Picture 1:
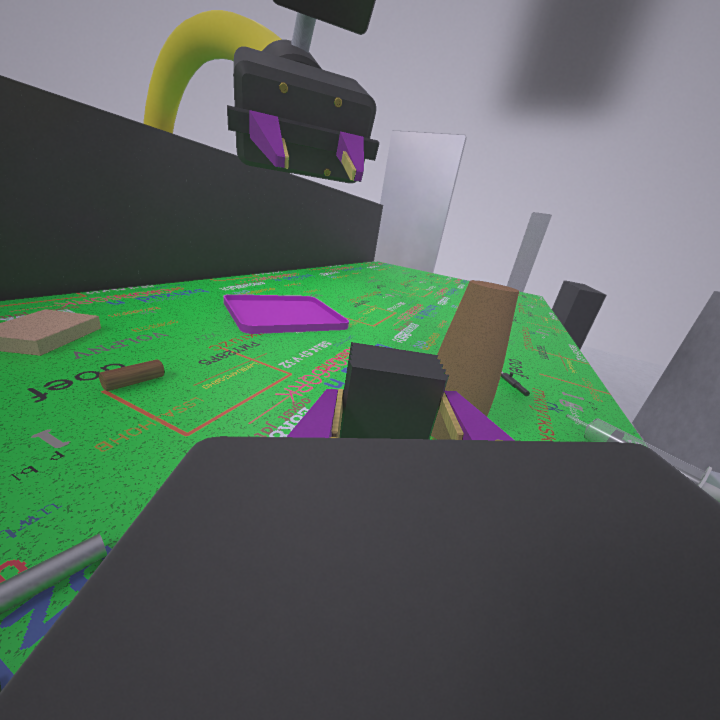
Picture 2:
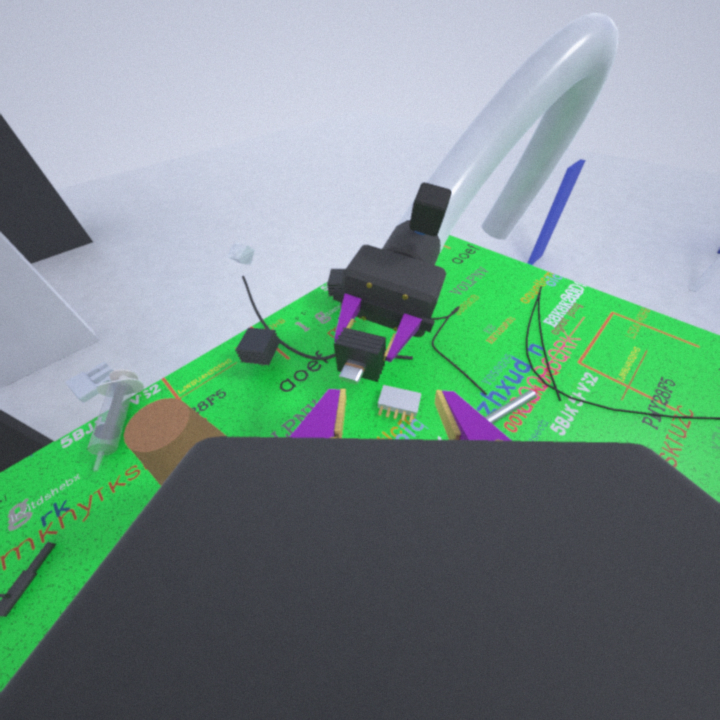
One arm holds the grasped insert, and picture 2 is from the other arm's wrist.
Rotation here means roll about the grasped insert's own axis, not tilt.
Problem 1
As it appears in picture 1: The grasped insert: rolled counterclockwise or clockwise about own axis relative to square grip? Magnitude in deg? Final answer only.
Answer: clockwise, 8°

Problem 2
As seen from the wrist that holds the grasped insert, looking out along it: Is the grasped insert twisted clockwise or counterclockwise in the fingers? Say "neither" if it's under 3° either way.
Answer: clockwise
